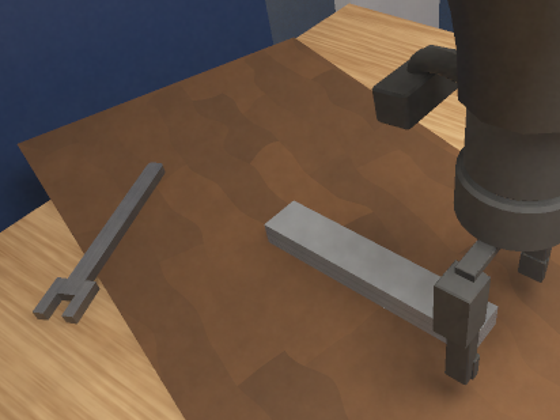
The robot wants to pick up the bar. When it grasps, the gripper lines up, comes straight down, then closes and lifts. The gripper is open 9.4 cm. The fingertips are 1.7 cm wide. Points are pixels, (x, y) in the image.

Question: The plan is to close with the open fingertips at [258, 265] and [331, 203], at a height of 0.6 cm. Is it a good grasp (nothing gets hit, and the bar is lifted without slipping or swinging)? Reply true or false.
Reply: true
